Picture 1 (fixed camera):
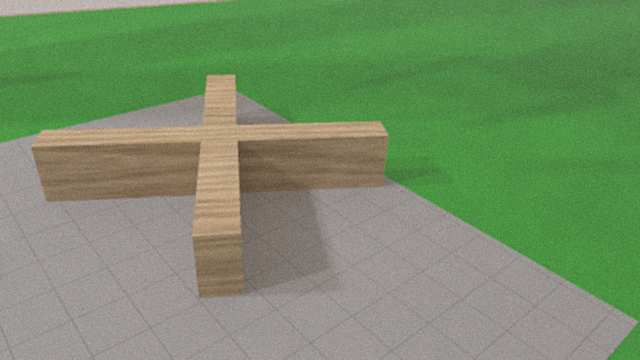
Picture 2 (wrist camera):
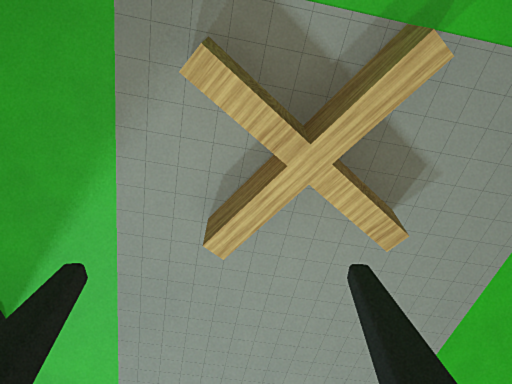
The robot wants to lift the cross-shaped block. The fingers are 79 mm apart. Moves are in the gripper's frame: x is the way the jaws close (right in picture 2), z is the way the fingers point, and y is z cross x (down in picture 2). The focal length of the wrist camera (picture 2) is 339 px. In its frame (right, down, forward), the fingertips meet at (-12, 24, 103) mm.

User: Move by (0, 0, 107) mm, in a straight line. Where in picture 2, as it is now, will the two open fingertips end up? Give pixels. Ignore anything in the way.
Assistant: (165, 140) and (302, 141)

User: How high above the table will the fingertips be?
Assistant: 11 mm

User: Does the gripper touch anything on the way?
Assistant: Yes.

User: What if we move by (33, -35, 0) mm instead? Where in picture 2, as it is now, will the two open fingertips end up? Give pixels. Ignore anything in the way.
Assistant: (183, 167) and (497, 169)
